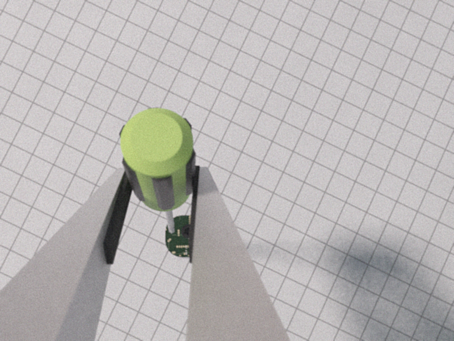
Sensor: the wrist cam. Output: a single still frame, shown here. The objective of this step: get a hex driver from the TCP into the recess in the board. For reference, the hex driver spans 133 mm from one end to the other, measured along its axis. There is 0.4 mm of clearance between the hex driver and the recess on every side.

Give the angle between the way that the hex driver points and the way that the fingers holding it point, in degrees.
50
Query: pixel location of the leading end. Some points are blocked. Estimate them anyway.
[171, 230]
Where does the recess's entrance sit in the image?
[188, 231]
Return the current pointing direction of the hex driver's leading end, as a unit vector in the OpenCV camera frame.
[-0.07, 0.30, 0.95]
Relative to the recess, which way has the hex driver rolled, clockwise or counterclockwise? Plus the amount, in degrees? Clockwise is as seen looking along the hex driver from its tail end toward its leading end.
Hard to tell from this view: somewhere between 28 degrees clockwise and 15 degrees counterclockwise. I'd look again from closer, or from another side.
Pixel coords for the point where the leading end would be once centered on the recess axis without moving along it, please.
[185, 235]
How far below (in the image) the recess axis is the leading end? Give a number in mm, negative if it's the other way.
-2.5
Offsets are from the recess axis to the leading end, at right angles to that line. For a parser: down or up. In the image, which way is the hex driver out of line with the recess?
up
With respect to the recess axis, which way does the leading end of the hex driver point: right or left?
Left
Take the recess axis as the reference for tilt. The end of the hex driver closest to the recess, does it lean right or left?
It leans left.
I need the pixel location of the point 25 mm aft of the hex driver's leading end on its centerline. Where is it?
[170, 220]
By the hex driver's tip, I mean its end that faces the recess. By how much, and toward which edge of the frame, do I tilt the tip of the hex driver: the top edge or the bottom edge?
14° toward the top edge
